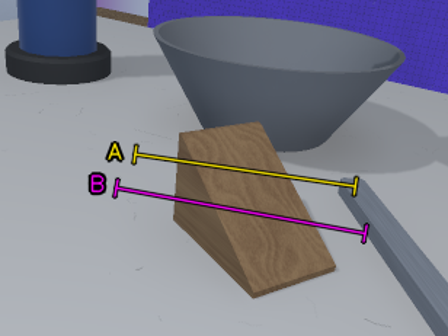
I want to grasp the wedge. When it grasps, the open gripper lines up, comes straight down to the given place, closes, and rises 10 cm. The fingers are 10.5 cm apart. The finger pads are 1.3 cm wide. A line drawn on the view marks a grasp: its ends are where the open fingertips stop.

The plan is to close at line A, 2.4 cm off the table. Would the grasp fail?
Yes
